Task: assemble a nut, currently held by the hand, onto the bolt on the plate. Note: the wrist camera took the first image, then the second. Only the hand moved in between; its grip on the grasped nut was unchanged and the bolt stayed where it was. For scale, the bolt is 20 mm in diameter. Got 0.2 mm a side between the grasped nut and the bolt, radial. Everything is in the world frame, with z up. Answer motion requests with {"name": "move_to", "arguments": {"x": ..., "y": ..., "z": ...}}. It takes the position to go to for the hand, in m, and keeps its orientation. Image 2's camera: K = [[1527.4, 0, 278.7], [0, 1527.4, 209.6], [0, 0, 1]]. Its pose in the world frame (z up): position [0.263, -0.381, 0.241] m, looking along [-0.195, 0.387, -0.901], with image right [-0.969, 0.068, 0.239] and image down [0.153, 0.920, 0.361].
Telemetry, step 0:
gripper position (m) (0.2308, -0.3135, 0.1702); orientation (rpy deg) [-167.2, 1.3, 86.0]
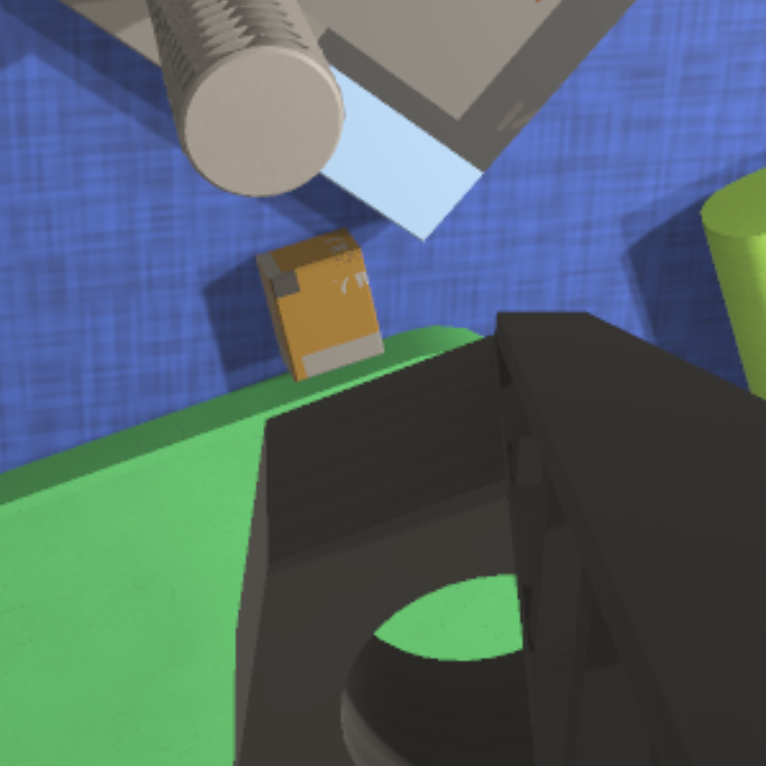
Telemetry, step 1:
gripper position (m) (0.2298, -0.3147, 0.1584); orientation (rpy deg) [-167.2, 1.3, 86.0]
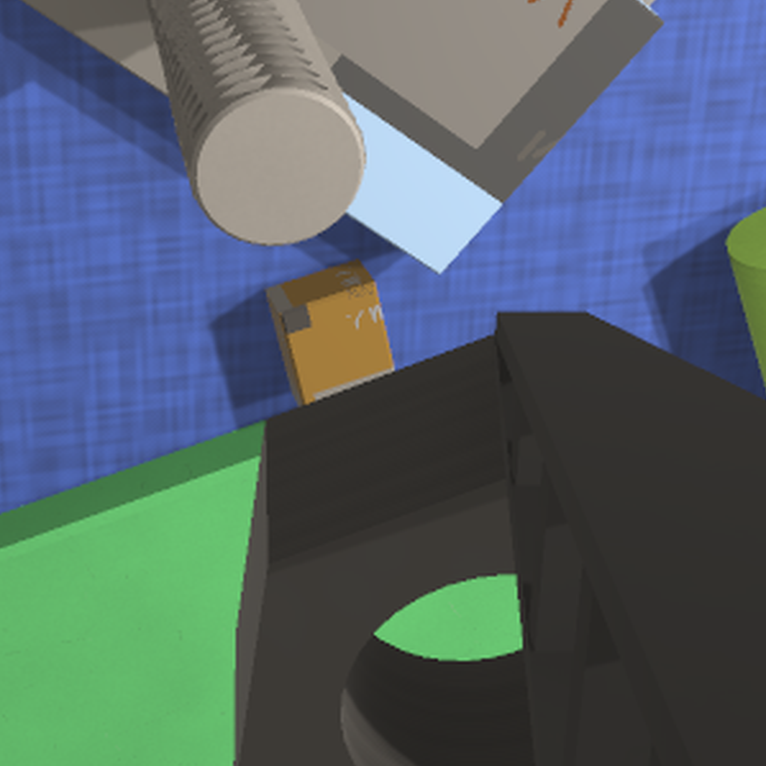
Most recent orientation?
[-167.2, 1.3, 86.0]
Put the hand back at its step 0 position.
{"name": "move_to", "arguments": {"x": 0.2308, "y": -0.3135, "z": 0.1702}}
